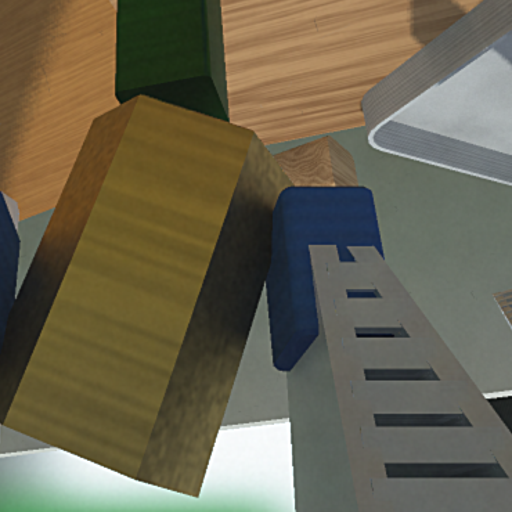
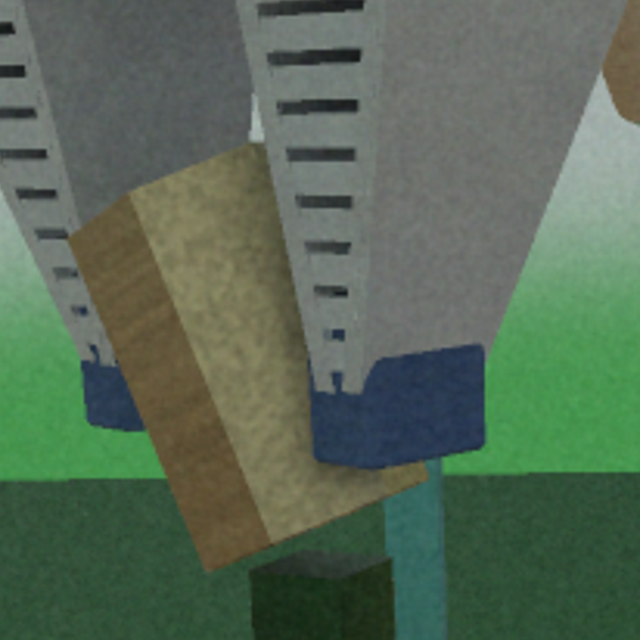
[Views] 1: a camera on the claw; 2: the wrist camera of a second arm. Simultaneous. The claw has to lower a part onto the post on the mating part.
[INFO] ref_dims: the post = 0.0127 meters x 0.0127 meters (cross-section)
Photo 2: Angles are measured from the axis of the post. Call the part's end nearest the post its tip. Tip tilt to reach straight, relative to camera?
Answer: 11° away from the camera.

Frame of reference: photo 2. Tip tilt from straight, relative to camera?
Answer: 11° toward the camera.

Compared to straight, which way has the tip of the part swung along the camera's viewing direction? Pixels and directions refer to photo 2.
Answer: Toward the camera

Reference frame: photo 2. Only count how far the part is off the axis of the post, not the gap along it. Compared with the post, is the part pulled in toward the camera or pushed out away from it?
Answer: Pulled in

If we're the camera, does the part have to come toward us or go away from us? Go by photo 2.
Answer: away from us

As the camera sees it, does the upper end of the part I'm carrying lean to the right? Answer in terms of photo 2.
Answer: No
